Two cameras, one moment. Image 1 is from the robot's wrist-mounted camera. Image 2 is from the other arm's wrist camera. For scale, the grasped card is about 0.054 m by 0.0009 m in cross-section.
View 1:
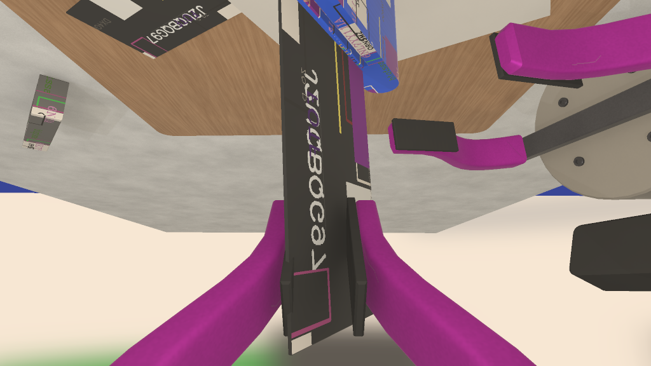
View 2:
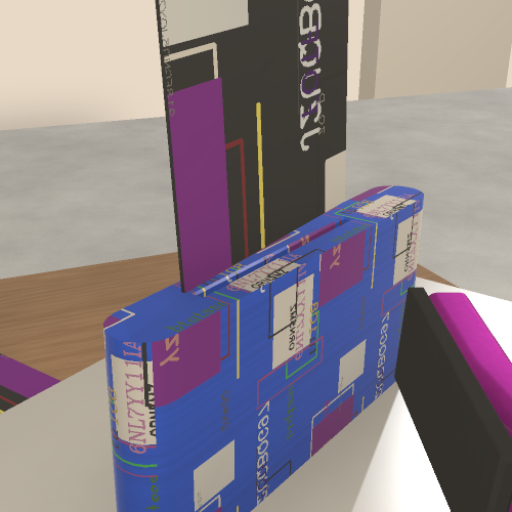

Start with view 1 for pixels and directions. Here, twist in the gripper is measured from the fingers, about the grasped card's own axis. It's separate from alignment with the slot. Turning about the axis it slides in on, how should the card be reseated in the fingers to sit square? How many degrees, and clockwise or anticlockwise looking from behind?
28 degrees clockwise
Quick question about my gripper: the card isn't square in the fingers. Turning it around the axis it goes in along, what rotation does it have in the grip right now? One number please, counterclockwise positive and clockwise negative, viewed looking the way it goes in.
28°
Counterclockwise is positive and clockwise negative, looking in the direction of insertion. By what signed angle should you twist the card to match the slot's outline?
+3°
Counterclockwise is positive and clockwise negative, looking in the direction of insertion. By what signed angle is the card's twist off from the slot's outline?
-3°
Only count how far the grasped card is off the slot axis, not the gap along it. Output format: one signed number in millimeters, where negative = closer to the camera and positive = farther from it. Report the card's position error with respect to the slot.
2.5
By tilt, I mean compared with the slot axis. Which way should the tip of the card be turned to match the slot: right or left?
Right
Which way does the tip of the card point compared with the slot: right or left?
Left
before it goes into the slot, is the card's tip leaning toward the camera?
yes
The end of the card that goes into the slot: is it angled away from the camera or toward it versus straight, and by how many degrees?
Toward the camera, 4°
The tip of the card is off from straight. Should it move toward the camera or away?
away
